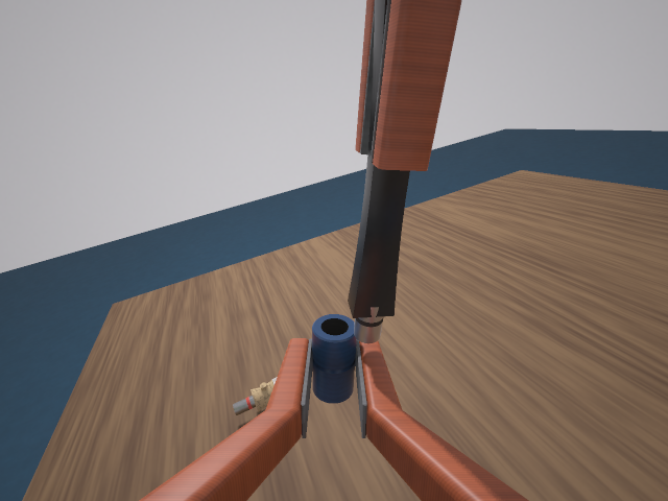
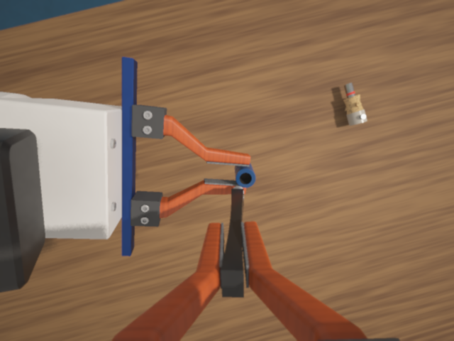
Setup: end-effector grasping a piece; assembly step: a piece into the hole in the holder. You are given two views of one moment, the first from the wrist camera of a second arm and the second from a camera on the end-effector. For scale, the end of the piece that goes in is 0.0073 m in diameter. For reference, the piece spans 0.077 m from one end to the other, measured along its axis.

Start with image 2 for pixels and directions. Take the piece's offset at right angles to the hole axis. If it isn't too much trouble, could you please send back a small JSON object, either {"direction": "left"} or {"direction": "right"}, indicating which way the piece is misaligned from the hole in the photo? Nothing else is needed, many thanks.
{"direction": "left"}

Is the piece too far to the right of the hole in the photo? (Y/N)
N

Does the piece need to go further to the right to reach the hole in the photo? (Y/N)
Y

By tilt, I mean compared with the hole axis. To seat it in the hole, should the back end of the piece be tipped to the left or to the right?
right

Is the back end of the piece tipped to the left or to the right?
left

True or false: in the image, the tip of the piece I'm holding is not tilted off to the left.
True

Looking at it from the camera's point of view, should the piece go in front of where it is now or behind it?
front
